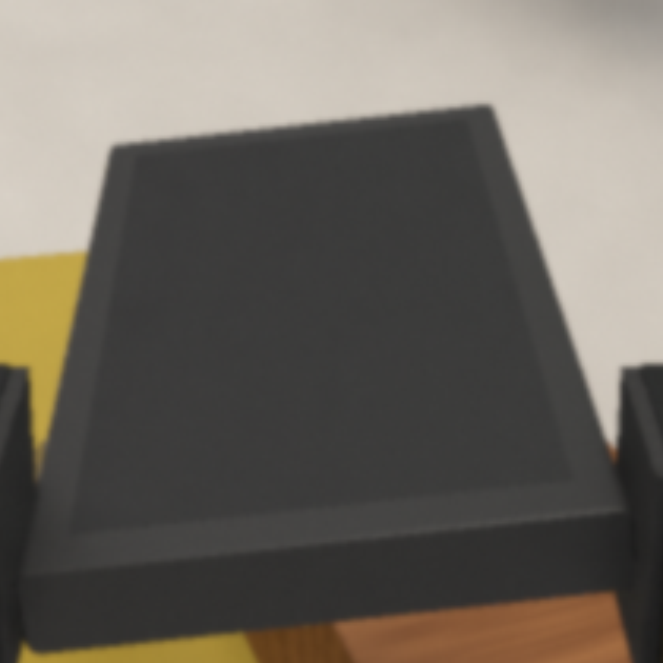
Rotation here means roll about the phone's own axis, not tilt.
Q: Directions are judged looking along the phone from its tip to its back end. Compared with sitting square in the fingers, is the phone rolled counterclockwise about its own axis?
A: no
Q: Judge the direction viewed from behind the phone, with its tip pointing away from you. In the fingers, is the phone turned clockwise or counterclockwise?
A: counterclockwise
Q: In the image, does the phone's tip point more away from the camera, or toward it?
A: away
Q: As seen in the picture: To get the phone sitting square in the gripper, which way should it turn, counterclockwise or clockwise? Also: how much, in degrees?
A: 5.9 degrees clockwise
